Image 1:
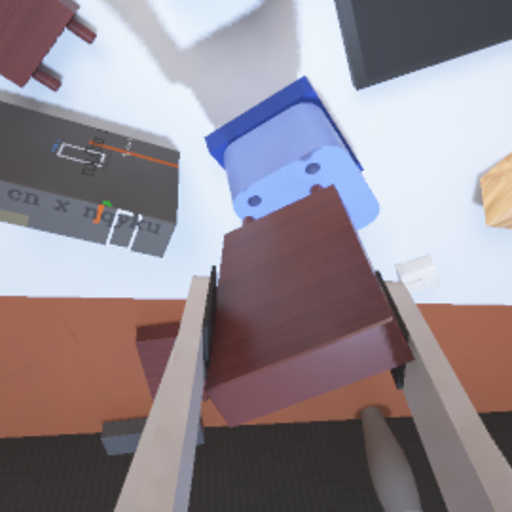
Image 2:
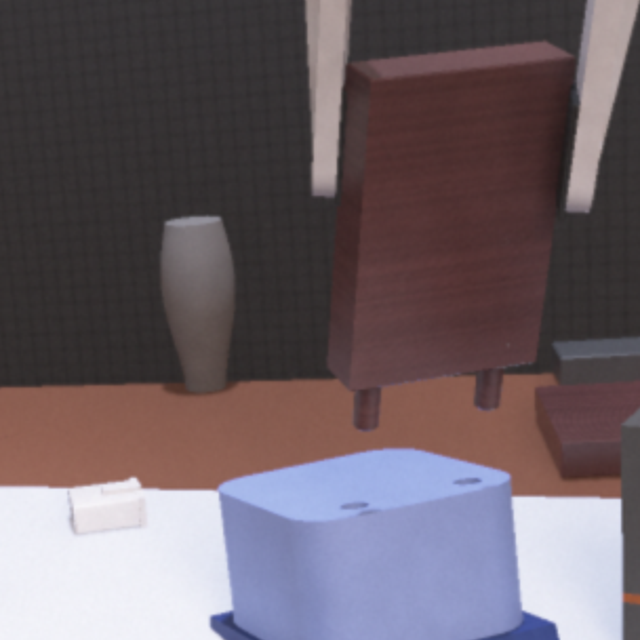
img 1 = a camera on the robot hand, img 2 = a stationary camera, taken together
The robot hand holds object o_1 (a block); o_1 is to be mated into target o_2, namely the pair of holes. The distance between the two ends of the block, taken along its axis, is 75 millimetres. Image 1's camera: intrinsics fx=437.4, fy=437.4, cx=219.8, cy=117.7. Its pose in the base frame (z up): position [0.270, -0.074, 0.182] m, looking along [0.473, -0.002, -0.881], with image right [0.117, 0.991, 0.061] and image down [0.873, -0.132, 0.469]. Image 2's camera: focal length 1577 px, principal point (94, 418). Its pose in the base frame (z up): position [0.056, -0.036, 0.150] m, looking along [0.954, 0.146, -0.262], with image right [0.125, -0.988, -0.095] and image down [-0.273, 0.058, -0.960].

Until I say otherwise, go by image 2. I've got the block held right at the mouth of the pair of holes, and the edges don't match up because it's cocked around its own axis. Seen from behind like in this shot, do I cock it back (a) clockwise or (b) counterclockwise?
b
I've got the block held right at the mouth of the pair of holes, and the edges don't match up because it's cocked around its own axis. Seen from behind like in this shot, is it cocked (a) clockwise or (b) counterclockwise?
a
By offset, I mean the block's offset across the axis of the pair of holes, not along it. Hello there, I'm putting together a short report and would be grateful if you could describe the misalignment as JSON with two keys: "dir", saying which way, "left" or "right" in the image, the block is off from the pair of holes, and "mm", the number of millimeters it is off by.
{"dir": "right", "mm": 4.6}
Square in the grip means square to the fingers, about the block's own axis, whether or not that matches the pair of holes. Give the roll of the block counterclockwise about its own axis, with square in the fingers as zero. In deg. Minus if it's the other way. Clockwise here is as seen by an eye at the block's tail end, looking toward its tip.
28
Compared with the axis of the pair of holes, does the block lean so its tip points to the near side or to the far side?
far side
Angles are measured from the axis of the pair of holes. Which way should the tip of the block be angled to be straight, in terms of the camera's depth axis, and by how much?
Toward the camera, 19°
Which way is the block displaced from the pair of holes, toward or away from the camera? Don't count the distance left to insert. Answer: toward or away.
toward
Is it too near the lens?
Yes
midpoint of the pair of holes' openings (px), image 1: (283, 185)
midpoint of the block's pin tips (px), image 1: (282, 206)
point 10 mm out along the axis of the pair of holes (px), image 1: (289, 202)
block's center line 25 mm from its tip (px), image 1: (287, 242)
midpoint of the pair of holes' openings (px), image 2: (411, 493)
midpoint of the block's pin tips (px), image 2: (426, 416)
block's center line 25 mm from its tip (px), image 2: (437, 306)
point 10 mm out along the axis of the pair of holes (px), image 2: (406, 447)
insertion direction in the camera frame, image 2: [0.13, 0.98, 0.16]
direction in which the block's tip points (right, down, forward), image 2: [0.02, 0.87, 0.50]
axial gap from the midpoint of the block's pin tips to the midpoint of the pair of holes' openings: 17.5 mm
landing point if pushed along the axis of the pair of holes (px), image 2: (434, 498)
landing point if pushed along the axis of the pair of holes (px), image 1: (271, 175)
